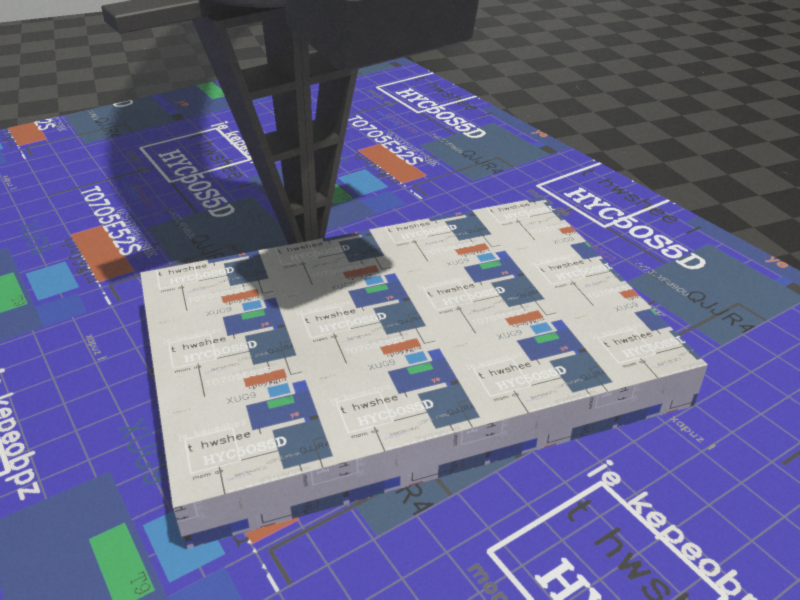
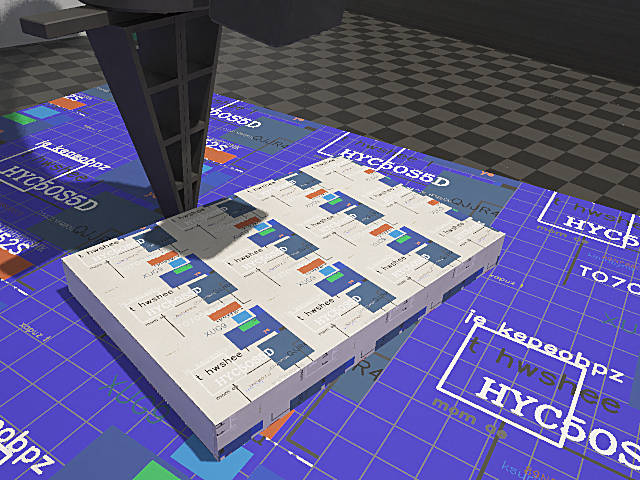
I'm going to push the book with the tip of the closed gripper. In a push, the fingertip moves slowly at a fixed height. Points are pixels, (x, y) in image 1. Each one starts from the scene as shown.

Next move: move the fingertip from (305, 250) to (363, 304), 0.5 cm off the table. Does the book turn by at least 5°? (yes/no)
no

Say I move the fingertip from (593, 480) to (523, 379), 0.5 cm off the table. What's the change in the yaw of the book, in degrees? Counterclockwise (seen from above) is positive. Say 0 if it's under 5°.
14

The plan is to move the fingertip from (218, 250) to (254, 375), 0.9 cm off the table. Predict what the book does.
It slides, and turns counterclockwise by about 30° (seen from above).

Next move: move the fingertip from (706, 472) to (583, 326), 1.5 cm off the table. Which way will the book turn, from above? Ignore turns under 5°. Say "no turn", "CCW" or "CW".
CCW

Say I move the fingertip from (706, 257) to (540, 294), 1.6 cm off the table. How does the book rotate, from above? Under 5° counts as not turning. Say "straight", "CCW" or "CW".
straight

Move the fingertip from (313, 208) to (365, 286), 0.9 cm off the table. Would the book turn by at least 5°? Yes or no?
No
